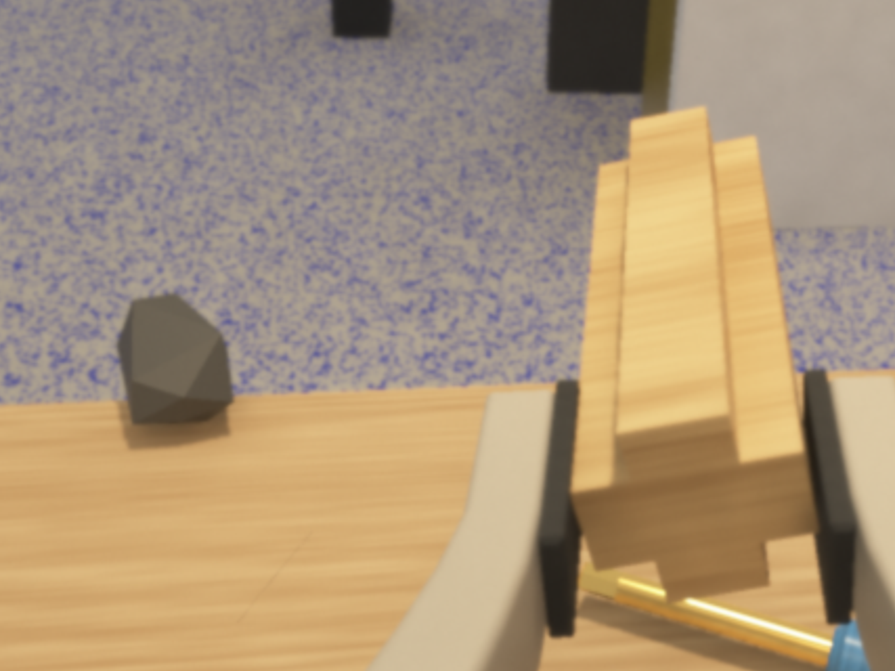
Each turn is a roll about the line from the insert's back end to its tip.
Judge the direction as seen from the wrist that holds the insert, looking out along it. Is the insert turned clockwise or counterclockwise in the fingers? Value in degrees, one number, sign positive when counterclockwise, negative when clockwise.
+9.9
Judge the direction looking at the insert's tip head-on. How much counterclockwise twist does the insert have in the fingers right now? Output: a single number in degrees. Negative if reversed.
-9.9
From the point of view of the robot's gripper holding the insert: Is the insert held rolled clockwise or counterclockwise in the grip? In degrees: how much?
9.9° counterclockwise
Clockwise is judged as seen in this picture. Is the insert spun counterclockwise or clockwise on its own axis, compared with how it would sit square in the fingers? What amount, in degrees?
9.9° counterclockwise
